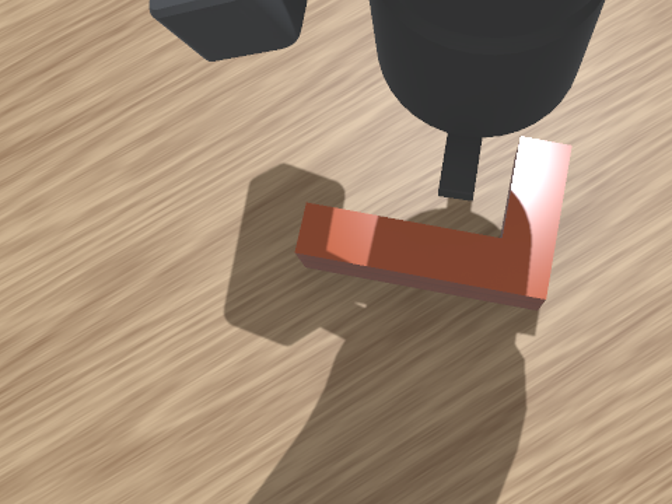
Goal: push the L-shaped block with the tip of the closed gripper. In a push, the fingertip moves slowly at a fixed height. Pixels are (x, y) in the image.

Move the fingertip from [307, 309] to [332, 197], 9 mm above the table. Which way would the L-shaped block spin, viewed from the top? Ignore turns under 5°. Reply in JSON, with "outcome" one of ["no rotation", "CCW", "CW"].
{"outcome": "CW"}
